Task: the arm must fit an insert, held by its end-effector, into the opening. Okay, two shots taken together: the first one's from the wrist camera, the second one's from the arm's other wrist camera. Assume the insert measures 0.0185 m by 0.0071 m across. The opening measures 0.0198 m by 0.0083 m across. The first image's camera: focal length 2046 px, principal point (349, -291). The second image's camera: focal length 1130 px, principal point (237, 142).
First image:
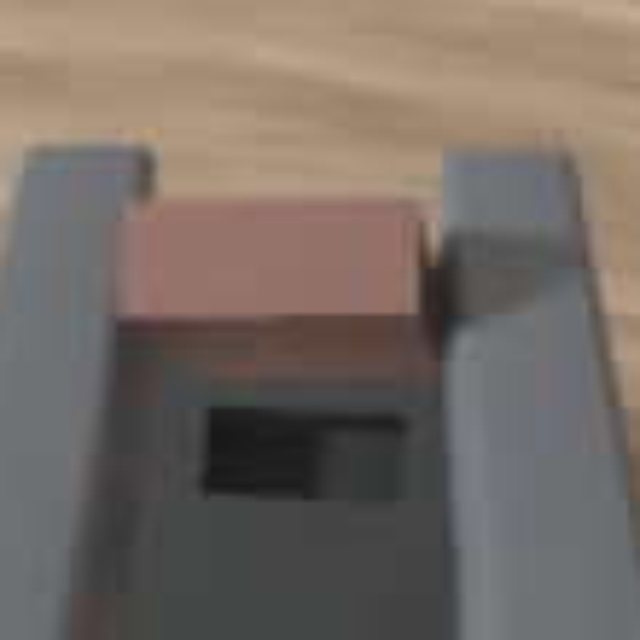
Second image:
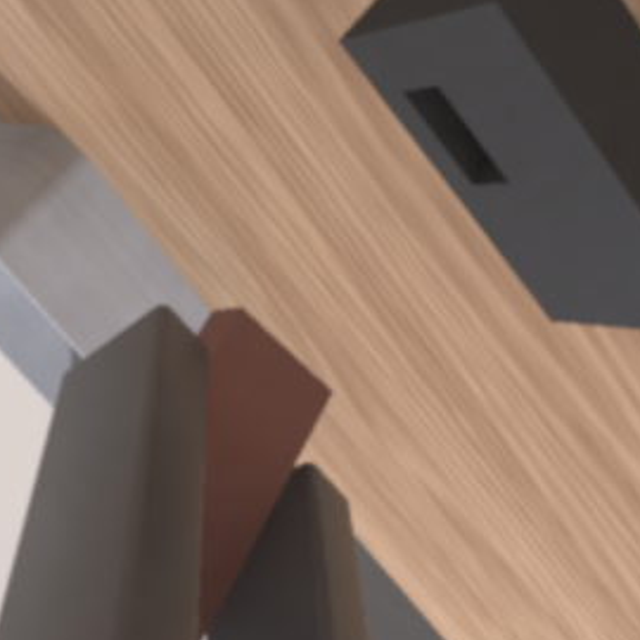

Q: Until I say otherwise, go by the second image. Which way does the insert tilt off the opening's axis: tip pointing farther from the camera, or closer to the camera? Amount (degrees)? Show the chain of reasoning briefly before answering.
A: If it were straight, the insert would be seen about 72° from end-on
It's seen about 67° from end-on
Its back end leans 72 - 67 = 5° closer to the camera, so its tip points farther from the camera
So: 5 degrees farther
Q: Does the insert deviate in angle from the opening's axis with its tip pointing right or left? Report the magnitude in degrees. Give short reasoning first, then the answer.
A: Tip at (272, 351)
10 mm back along its center line: (237, 412)
If it were straight, that would be at (227, 407)
The difference has a component of 10.9 px right
At about 7.68 px/mm, that's 10.9 / 7.68 = 1.4 mm
Its back end leans asin(1.4 / 10) = 8° that way, so its tip points left
So: 8 degrees left
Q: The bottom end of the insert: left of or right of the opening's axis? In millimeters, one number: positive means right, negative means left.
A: -1.5
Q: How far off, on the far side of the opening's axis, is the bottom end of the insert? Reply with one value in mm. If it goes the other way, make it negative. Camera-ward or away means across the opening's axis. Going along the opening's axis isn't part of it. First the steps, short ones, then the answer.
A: Tip at (272, 351), opening at (455, 137)
Gap along the axis ≈ 45.0 mm
Pushed straight in, it lands at (449, 129)
Its miss has a component of 2.8 px closer to the camera
Scale that way ≈ 3.49 px/mm
Offset = 2.8 / 3.49 = 0.8 mm
So: -0.8
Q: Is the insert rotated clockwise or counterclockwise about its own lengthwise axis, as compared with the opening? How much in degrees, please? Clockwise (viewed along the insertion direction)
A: 2 degrees counterclockwise
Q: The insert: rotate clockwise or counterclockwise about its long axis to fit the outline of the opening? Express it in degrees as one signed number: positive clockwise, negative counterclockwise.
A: +2
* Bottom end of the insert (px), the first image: (322, 330)
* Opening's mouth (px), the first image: (305, 454)
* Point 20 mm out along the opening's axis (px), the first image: (303, 405)
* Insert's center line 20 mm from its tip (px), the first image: (296, 294)
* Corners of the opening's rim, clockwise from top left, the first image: (207, 405), (408, 415), (405, 504), (200, 494)
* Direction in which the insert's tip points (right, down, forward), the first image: [0.08, 0.40, 0.91]
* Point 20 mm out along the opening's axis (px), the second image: (382, 229)
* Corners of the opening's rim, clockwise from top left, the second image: (401, 91), (437, 85), (509, 183), (472, 185)
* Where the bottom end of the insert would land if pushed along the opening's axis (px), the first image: (322, 455)
